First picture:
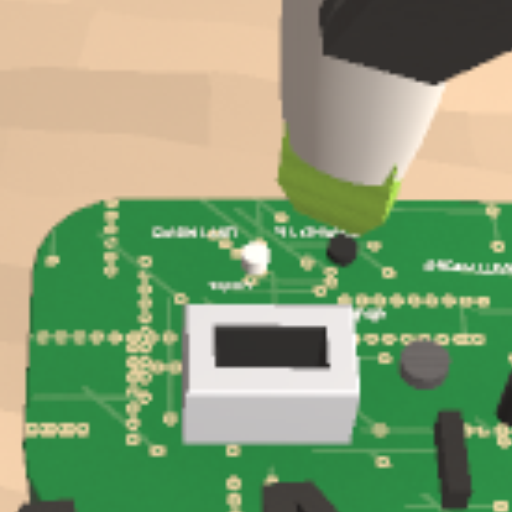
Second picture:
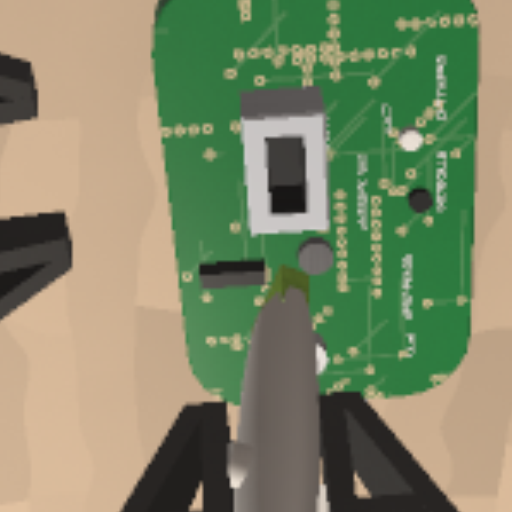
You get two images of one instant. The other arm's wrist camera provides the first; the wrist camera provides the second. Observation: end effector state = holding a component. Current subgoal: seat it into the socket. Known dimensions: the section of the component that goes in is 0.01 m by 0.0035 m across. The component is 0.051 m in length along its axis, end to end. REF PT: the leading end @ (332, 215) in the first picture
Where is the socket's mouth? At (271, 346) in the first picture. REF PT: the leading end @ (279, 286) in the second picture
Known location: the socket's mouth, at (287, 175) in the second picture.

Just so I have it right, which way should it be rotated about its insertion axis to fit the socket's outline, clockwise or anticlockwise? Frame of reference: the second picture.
Anticlockwise
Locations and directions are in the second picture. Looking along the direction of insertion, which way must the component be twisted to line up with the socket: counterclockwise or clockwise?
counterclockwise
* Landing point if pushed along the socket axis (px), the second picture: (271, 200)
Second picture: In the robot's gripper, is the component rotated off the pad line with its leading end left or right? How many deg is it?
Right, 3°
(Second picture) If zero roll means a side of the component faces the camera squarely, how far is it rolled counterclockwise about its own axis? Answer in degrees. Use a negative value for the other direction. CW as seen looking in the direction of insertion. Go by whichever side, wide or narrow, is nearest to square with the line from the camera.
-22
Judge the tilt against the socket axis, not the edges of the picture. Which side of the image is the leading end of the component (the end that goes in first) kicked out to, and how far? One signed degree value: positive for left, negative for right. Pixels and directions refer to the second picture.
-3°
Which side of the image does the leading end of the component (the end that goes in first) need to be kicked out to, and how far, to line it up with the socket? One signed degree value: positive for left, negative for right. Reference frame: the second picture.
3°
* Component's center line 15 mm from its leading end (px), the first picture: (353, 104)
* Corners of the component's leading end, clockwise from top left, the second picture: (281, 263), (297, 269), (278, 308), (262, 302)
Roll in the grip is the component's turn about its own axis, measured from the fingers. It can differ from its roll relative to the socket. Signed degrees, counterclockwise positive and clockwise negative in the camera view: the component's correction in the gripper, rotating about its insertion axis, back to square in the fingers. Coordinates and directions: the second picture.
26°
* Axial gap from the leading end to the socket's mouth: 24.0 mm
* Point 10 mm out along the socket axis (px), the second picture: (291, 208)
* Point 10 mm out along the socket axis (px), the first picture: (278, 288)
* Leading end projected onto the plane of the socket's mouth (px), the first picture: (306, 366)
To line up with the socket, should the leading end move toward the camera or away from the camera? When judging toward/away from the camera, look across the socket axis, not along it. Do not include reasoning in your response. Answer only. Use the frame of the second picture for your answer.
Toward
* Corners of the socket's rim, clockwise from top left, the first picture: (215, 327), (324, 327), (327, 366), (216, 365)
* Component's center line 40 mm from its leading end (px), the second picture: (276, 497)
